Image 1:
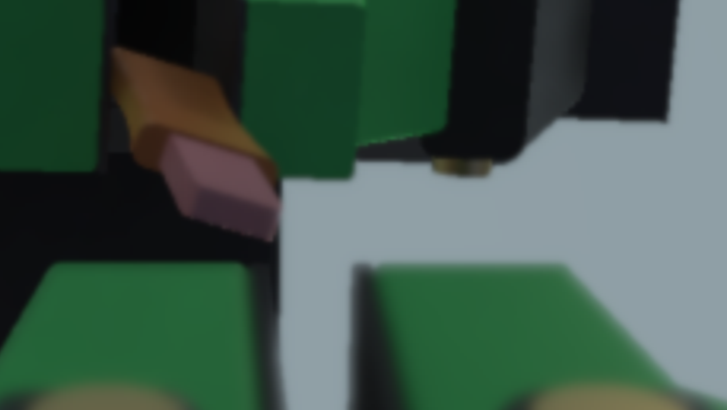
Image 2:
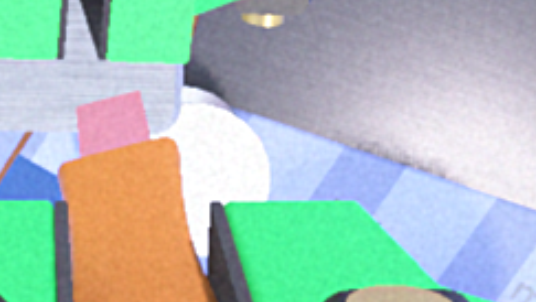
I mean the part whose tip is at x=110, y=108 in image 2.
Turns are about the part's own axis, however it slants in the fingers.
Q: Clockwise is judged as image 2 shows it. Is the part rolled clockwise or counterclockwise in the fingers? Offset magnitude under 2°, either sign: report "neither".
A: counterclockwise
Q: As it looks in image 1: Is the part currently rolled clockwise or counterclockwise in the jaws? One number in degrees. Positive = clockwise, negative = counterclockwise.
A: +15.2
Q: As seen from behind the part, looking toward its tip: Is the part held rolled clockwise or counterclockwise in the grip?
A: counterclockwise
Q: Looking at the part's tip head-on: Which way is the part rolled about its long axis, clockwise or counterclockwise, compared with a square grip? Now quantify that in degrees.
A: 15.2° clockwise
